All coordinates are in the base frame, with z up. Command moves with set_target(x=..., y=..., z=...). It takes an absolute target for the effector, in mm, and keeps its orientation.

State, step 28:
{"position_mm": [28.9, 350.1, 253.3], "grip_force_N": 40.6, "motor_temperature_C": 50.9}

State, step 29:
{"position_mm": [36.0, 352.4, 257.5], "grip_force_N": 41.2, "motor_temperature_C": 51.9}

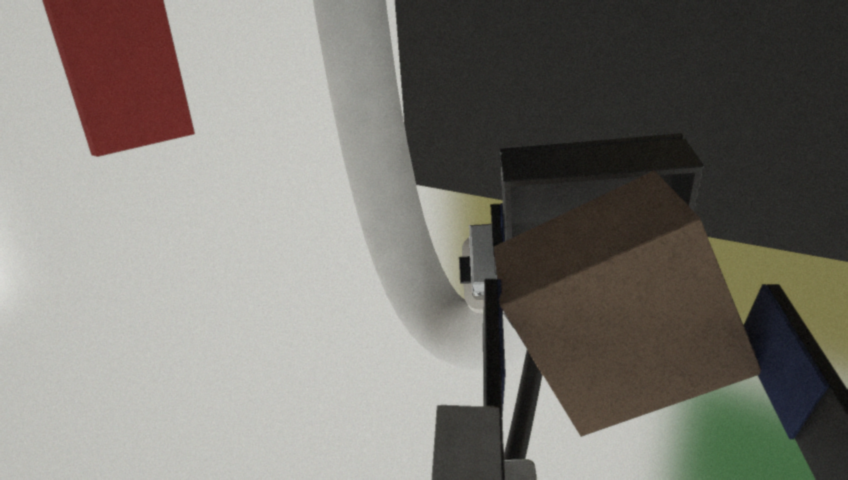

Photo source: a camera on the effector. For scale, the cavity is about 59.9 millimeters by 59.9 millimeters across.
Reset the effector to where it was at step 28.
set_target(x=28.9, y=350.1, z=253.3)

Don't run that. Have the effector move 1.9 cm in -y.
set_target(x=36.0, y=333.4, z=257.5)
